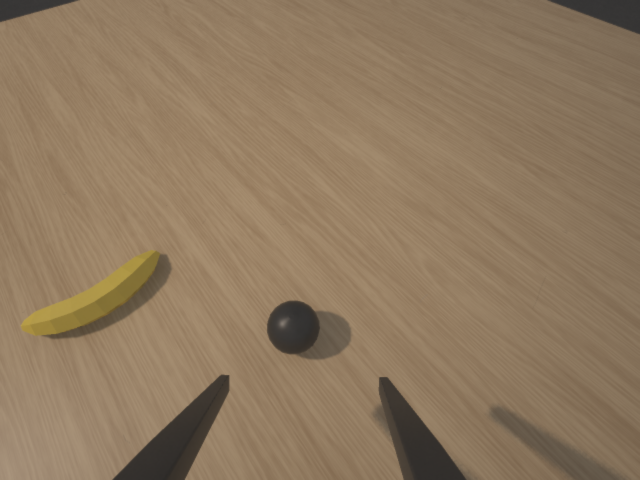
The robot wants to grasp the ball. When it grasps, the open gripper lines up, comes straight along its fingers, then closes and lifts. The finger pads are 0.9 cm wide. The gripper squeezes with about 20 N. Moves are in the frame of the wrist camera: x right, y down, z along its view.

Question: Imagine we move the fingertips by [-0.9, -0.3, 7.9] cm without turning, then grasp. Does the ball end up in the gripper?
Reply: No
